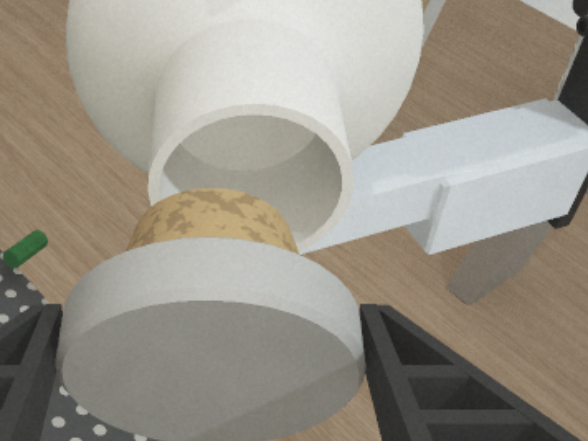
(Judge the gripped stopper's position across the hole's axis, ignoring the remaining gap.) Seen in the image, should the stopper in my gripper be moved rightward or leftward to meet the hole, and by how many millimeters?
Rightward, 6.1 mm
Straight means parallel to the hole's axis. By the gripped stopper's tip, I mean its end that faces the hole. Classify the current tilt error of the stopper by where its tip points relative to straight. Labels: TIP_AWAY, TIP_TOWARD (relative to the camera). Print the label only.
TIP_TOWARD
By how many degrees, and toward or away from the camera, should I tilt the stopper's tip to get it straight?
6 degrees, away from the camera.
